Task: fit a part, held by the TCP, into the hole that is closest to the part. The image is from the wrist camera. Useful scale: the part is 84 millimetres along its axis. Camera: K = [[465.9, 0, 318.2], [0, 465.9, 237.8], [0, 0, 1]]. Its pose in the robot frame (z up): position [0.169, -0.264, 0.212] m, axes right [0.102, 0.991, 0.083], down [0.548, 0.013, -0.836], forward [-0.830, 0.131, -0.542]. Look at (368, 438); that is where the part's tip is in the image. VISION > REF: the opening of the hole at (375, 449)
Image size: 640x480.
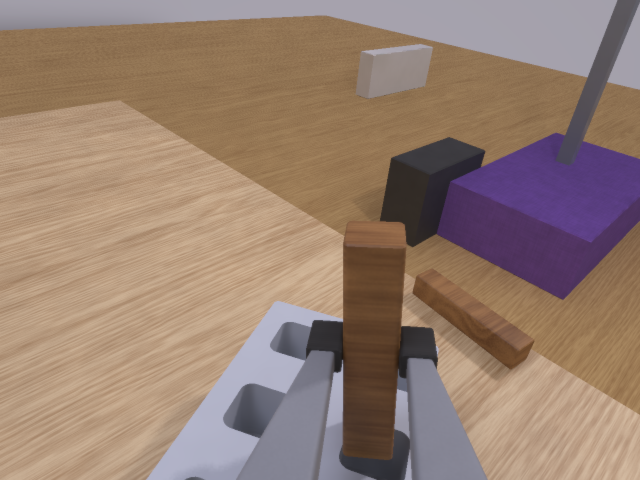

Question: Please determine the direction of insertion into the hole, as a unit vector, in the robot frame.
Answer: [0.10, -0.04, -0.99]

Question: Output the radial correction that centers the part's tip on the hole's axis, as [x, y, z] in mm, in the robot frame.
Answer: [3.4, 2.3, 0.2]

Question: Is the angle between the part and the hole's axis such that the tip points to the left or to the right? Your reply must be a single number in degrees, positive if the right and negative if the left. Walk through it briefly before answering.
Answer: Tip at (368, 438)
50 mm back along its center line: (371, 327)
If it were straight, that would be at (393, 331)
The difference has a component of 21.9 px to the left
At about 3.15 px/mm, that's 21.9 / 3.15 = 7.0 mm
Its tail end leans asin(7.0 / 50) = 8° that way, so its tip points to the right
Answer: 8

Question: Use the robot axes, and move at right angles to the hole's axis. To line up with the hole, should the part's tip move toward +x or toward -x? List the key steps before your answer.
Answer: Move to the right ≈ 3.5 mm, along [0.40, 0.92, 0.00]
Move further from the camera ≈ -2.2 mm, along [-0.91, 0.40, -0.11]
x: 3.5 × 0.4 + -2.2 × -0.91 = 3.4 mm
Answer: +x

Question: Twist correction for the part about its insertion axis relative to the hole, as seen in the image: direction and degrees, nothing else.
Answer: clockwise 10°

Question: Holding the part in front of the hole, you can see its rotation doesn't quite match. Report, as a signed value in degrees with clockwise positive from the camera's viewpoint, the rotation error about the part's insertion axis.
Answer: -10 degrees

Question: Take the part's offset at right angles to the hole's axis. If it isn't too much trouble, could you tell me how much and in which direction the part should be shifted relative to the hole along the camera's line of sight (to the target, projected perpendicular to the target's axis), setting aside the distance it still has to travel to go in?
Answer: 2.2 mm toward the camera

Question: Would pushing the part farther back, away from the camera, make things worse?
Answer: Yes

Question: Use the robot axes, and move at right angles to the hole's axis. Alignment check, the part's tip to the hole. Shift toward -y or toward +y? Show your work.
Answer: Move to the right ≈ 3.5 mm, along [0.40, 0.92, 0.00]
Move further from the camera ≈ -2.2 mm, along [-0.91, 0.40, -0.11]
y: 3.5 × 0.92 + -2.2 × 0.4 = 2.3 mm
Answer: +y

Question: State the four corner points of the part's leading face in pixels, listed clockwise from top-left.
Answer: (347, 419), (390, 423), (391, 460), (343, 455)

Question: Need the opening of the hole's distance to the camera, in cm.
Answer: 18.8 cm

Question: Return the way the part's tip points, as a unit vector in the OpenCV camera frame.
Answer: [0.02, 0.90, 0.43]

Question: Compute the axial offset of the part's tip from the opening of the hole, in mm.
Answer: 1.4 mm

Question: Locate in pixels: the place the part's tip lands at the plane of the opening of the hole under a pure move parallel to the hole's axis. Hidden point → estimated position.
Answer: (367, 441)
